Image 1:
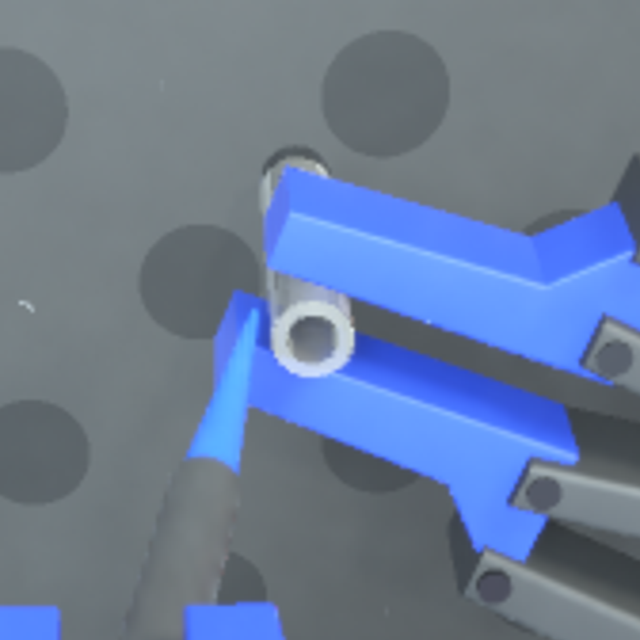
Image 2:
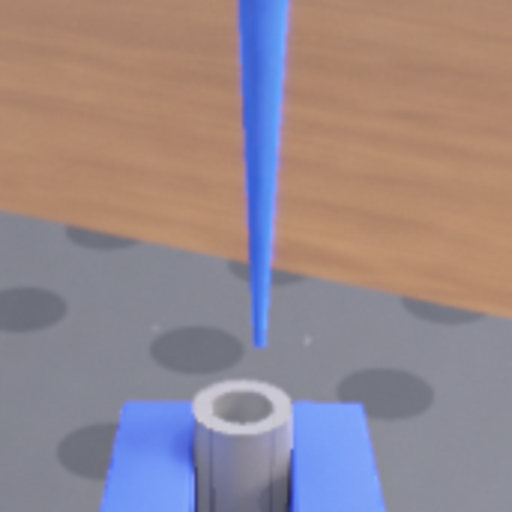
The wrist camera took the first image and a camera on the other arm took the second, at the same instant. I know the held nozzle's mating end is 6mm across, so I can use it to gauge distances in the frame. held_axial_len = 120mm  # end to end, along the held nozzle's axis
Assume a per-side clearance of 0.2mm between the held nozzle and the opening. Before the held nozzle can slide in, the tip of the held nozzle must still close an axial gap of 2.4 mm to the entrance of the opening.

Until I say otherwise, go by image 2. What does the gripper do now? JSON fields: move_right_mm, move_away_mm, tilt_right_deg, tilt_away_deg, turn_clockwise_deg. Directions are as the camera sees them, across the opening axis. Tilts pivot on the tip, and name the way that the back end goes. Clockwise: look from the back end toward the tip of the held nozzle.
{"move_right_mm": -1.7, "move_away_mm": -8.3, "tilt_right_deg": 0, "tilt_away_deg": -8, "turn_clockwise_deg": 0}
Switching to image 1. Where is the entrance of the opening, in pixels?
(312, 339)
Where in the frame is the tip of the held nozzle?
(254, 314)
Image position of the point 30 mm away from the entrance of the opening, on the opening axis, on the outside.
(325, 454)
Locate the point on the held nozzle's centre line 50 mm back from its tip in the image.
(203, 493)
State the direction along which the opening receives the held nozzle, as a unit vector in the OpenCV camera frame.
[0.02, -0.56, 0.83]
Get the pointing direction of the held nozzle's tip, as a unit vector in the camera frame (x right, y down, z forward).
[0.15, -0.52, 0.84]
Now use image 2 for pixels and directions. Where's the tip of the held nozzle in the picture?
(258, 344)
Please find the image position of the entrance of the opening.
(242, 407)
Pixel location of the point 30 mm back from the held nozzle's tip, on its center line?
(261, 56)
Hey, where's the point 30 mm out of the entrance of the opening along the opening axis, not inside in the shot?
(243, 130)
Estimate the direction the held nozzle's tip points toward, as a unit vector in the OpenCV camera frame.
[-0.01, 0.90, 0.44]
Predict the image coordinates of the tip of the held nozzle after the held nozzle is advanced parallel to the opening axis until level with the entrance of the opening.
(258, 364)
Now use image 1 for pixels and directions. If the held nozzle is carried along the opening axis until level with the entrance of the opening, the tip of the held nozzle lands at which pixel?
(254, 305)
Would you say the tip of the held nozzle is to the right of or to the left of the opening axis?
Left
